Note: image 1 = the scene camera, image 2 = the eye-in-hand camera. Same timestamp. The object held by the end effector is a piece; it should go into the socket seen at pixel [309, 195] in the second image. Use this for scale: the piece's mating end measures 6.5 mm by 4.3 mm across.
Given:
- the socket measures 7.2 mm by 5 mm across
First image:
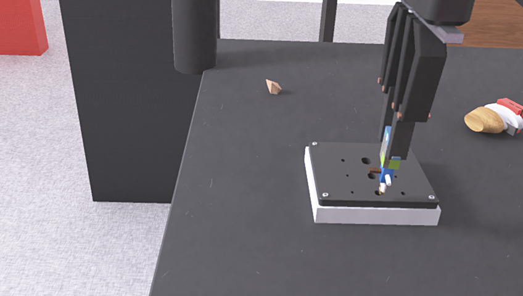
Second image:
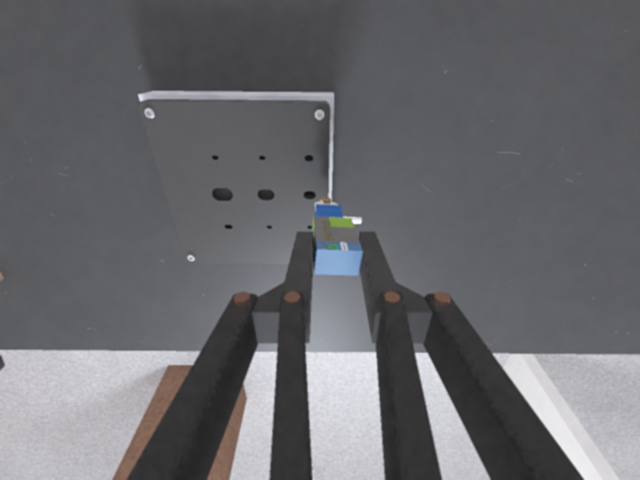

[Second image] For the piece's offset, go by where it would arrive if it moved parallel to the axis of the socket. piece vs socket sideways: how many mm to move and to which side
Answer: 9 mm, left

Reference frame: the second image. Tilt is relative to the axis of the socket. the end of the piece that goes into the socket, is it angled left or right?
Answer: left

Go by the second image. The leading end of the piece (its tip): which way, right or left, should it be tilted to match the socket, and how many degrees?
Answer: Right, 4°
